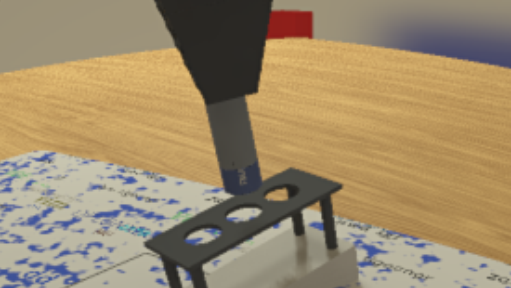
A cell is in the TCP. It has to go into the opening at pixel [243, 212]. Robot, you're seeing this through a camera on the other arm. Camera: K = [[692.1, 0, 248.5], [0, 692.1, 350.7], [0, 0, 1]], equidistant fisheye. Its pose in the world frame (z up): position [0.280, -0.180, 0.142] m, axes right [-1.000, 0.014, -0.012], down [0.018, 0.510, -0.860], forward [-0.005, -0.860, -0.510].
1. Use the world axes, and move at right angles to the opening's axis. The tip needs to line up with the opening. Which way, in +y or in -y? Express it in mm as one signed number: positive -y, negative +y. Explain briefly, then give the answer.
Move right ≈ -2.1 mm, along [-0.98, -0.06, 0.18]
Move away from the camera ≈ 8.7 mm, along [0.08, -0.99, 0.12]
y: -2.1 × -0.06 + 8.7 × -0.99 = -8.5 mm
Answer: 8.5
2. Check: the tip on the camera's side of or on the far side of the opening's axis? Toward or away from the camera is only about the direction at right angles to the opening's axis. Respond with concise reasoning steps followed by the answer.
Tip at [243, 187], opening at [243, 212]
Gap along the axis ≈ 14.4 mm
Pushed straight in, it lands at [250, 221]
Its miss has a component of 10.2 px towards the camera
Scale that way ≈ 1.17 px/mm
Offset = 10.2 / 1.17 = 8.7 mm
Answer: camera's side
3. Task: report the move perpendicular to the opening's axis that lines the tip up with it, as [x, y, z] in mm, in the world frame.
[2.8, -8.5, 0.6]
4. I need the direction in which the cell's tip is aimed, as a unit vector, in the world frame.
[-0.17, -0.13, -0.98]
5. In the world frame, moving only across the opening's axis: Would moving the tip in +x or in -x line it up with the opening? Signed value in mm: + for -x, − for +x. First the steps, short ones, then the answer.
Move right ≈ -2.1 mm, along [-0.98, -0.06, 0.18]
Move away from the camera ≈ 8.7 mm, along [0.08, -0.99, 0.12]
x: -2.1 × -0.98 + 8.7 × 0.08 = 2.8 mm
Answer: -2.8
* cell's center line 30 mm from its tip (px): [227, 110]
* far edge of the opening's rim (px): [241, 204]
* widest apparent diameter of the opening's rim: 38 px
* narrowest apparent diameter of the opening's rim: 17 px
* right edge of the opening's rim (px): [262, 208]
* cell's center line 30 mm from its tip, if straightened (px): [227, 110]
